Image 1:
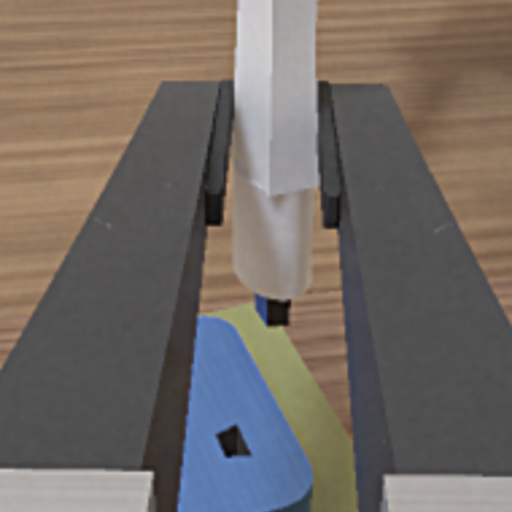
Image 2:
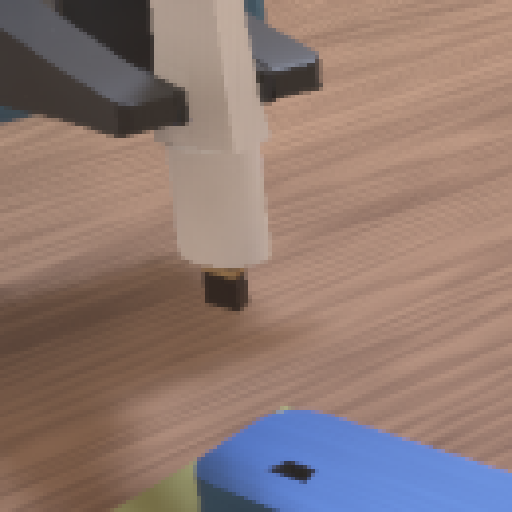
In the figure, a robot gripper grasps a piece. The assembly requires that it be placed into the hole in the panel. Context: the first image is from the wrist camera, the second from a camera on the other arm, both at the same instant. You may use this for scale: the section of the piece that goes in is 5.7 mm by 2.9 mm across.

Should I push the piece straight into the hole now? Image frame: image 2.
Not yet. Move the piece 5.9 mm to the right. Then guide it straight in.
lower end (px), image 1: [270, 316]
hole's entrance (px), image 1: [232, 442]
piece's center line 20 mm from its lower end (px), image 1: [272, 180]
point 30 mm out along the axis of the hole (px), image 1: [231, 266]
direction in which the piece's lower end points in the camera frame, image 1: [-0.02, 0.90, 0.43]
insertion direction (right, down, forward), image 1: [-0.02, 0.90, 0.43]
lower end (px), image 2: [230, 304]
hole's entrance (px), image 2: [294, 470]
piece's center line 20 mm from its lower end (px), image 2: [213, 155]
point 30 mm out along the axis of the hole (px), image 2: [272, 260]
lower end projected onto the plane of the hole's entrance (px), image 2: [248, 472]
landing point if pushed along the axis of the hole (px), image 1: [268, 458]
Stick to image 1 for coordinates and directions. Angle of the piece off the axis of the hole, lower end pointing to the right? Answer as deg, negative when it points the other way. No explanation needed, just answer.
0.0
